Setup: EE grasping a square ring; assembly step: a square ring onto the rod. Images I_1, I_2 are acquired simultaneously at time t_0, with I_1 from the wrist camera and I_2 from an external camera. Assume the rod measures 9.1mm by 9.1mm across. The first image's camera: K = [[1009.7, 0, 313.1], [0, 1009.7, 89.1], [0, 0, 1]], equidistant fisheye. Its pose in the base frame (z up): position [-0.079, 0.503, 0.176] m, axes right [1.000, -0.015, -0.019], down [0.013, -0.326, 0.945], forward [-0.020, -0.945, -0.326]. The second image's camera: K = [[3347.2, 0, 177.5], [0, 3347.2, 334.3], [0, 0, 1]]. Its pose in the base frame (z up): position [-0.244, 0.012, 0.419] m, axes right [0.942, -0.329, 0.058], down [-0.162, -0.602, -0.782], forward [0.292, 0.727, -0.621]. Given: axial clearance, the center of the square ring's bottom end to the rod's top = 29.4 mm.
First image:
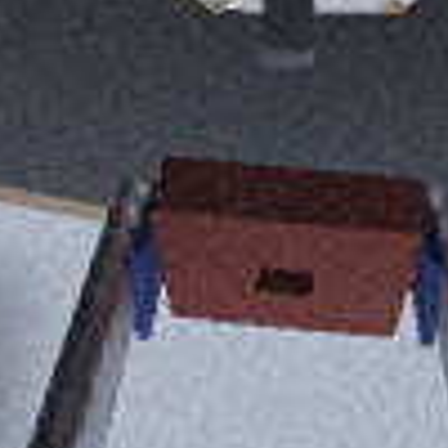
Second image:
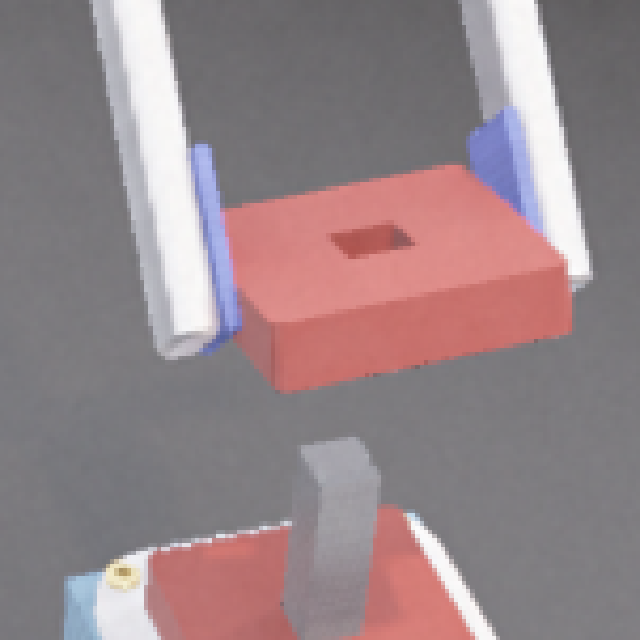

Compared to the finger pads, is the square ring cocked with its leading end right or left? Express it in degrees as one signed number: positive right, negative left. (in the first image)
4
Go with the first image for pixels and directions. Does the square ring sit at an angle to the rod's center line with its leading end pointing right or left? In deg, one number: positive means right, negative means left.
4
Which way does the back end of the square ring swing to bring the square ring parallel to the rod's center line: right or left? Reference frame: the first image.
Right
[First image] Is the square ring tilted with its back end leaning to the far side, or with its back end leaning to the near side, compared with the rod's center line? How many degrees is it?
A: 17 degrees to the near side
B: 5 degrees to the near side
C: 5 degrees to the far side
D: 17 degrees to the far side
A
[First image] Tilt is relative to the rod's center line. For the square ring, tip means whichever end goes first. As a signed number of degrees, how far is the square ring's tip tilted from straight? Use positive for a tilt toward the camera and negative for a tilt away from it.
-17°
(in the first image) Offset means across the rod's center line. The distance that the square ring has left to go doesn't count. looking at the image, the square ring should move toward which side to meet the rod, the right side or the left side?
the left side
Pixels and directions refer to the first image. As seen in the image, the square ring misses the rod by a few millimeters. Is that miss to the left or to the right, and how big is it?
To the right, 1.2 mm
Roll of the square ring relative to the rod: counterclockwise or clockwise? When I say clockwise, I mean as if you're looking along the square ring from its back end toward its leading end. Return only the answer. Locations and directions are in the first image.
Clockwise
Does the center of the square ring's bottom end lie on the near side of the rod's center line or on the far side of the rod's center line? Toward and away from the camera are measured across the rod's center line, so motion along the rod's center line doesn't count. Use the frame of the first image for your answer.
Far side
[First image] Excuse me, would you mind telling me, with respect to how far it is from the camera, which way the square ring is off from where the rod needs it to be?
Too far from the camera
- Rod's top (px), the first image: (287, 59)
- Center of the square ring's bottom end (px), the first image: (289, 229)
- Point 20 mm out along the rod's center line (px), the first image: (284, 170)
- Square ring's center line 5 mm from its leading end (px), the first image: (287, 255)
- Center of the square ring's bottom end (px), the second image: (376, 308)
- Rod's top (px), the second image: (340, 457)
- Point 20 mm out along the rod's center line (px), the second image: (353, 346)
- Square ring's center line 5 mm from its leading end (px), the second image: (374, 274)
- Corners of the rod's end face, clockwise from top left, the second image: (306, 445), (354, 436), (373, 468), (325, 477)
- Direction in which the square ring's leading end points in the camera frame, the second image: [0.10, 0.91, 0.40]
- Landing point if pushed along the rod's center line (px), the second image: (356, 472)
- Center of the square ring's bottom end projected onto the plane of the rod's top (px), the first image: (294, 67)
